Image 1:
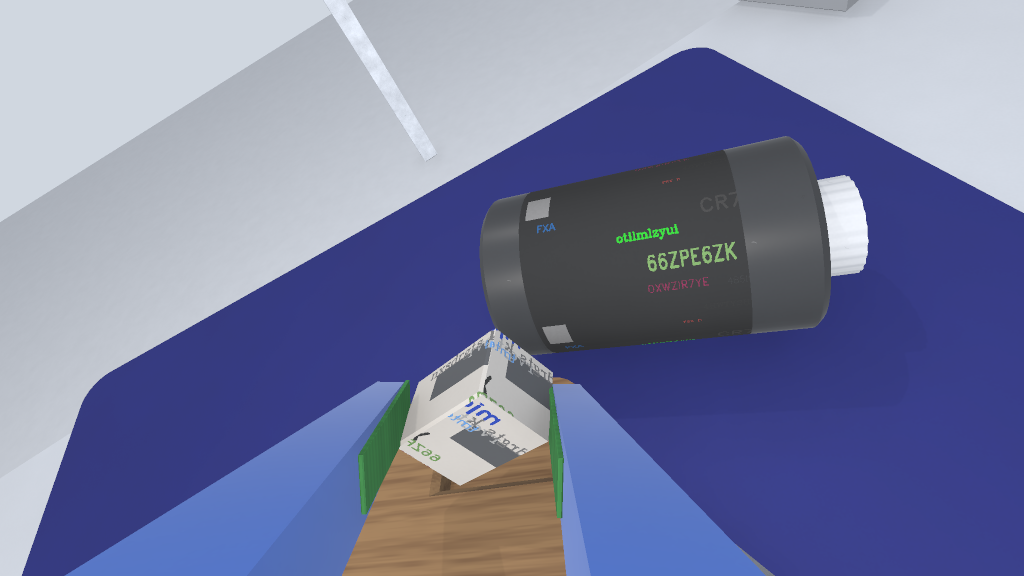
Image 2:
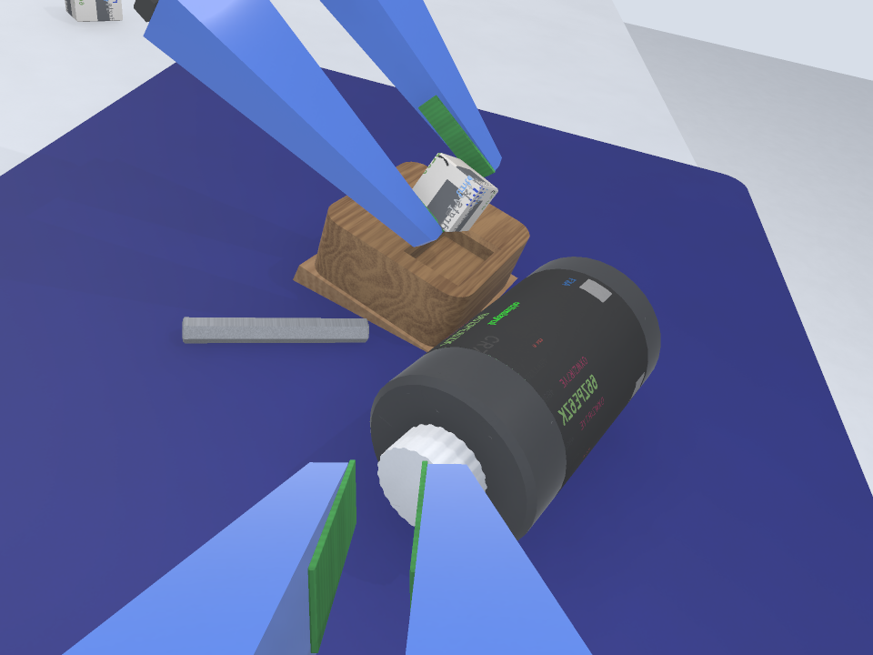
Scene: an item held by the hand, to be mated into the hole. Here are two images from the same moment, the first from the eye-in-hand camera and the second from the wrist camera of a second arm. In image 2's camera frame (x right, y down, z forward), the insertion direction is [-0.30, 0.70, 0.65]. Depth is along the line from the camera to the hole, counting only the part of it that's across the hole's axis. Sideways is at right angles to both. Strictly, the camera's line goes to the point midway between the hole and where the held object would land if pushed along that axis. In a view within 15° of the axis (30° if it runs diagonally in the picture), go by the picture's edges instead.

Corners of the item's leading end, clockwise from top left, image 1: [477, 421], [552, 377], [548, 441], [464, 483]
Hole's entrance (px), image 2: [454, 250]
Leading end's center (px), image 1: [508, 430]
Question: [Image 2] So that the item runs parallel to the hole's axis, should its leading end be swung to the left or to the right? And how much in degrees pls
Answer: 15° right
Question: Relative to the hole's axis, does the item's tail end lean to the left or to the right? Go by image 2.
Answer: Right
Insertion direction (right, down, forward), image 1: [0.36, 0.68, 0.64]
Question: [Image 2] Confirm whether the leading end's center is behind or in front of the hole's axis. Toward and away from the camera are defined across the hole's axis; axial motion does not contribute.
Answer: In front
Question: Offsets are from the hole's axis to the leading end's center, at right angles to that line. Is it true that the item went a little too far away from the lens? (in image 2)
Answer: No
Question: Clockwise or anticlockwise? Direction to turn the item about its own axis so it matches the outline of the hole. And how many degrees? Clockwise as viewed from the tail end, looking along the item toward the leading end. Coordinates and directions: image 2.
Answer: 0°
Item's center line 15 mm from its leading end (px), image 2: [461, 184]
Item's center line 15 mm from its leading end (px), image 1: [463, 399]
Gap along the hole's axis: 18 mm
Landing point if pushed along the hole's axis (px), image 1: [532, 462]
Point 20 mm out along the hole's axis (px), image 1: [464, 406]
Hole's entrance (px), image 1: [493, 442]
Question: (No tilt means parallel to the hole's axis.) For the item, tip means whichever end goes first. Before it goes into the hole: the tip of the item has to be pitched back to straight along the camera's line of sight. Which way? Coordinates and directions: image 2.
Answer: Away from the lens
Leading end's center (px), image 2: [437, 216]
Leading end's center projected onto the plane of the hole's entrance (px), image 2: [424, 251]
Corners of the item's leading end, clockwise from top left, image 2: [407, 200], [430, 202], [465, 231], [446, 232]
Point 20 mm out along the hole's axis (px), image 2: [470, 210]
